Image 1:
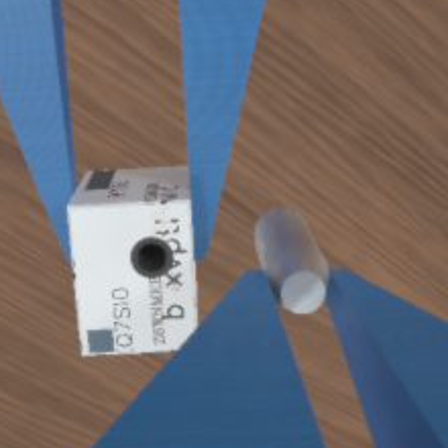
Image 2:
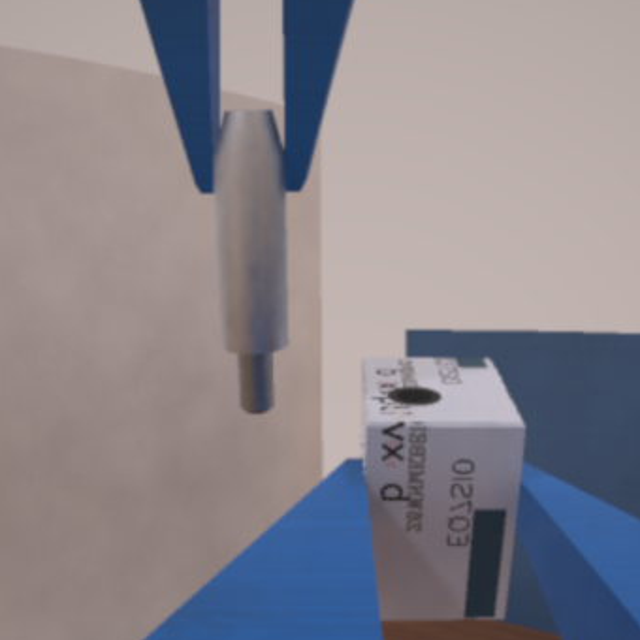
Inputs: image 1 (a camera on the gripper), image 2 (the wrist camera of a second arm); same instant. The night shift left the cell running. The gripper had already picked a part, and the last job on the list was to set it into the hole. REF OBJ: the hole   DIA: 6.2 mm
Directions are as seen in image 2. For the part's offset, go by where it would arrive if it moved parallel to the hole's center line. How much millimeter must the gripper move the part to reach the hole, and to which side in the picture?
25.6 mm to the right
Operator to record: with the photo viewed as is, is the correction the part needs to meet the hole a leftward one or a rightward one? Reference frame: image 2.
Rightward
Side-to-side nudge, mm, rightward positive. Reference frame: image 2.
25.6 mm
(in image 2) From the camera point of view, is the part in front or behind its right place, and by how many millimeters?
In front, 6.4 mm
